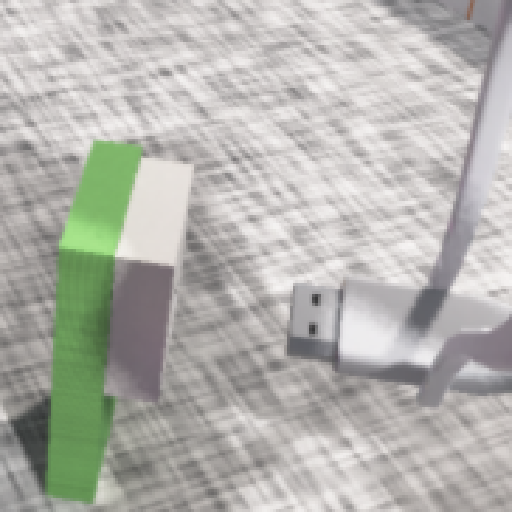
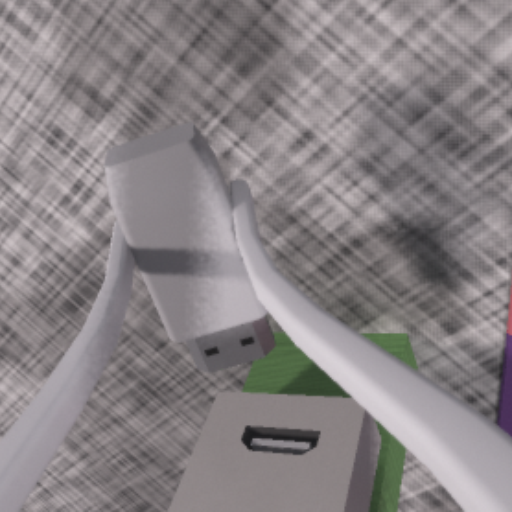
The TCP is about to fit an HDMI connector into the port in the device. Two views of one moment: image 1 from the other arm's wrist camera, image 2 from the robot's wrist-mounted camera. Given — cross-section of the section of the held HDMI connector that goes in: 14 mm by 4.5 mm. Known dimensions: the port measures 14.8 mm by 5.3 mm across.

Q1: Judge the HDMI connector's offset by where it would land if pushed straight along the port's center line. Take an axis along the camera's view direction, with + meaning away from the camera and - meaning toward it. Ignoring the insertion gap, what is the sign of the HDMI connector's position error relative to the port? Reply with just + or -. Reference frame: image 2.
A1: -
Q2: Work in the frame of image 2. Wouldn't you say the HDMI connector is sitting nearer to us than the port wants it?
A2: Yes
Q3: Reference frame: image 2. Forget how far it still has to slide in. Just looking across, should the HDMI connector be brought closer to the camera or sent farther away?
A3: farther away
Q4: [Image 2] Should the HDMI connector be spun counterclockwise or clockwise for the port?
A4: Clockwise
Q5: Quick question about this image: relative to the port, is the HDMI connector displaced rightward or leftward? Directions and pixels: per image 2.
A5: It's displaced leftward.
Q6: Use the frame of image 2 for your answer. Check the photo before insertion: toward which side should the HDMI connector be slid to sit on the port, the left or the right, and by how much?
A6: The right, 1.3 mm
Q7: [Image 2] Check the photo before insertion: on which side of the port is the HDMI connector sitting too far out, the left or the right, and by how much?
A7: The left, 1.3 mm
